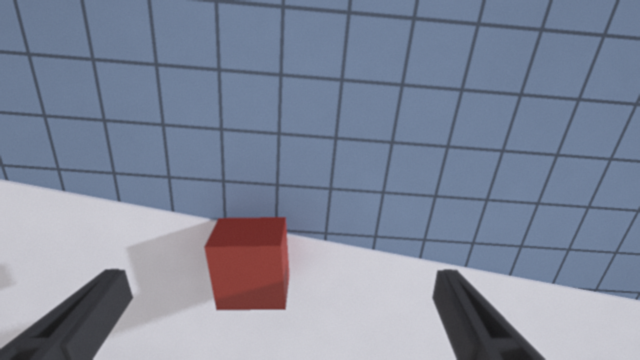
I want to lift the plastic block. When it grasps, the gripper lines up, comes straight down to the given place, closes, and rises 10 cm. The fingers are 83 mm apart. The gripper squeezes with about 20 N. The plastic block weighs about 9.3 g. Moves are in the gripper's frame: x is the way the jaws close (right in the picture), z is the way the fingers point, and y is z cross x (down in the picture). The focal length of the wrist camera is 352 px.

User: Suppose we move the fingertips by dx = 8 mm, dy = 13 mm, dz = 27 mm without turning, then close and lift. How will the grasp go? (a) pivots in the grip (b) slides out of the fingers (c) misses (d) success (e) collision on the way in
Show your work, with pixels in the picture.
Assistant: Open fingertips: (197, 259) and (430, 260)
Their height above the table: 4 mm
Way in: clear.
The fingers overlap it by 13 mm from their tips.
Width at the pads: 23 mm
Once gripped, the pads press on it head-on.
Weight: about 9.3 g
Center of mass: (251, 262), 2 mm horizontally from the middle of where it's gripped
The pads can hold that.
Answer: d

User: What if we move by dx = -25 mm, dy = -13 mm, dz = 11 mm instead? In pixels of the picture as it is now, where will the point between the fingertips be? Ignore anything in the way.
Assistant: (195, 221)

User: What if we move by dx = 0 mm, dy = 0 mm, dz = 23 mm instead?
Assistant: (288, 235)
